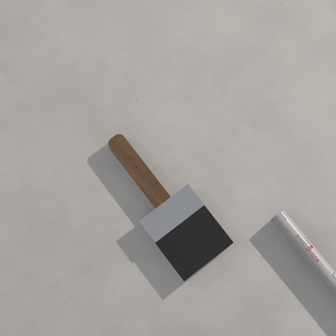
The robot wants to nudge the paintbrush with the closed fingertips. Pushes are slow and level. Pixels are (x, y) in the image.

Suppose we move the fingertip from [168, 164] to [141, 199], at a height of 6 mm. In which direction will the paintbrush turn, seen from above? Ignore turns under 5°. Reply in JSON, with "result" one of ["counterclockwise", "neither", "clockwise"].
{"result": "counterclockwise"}
